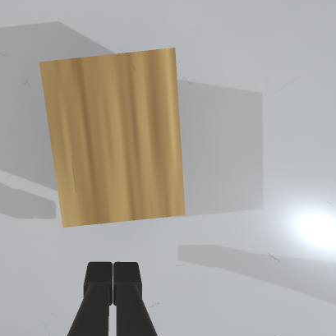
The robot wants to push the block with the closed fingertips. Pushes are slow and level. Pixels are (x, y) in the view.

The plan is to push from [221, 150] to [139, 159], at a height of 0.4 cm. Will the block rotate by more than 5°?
Yes

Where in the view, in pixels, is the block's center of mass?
[115, 140]

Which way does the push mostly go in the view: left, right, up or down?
left
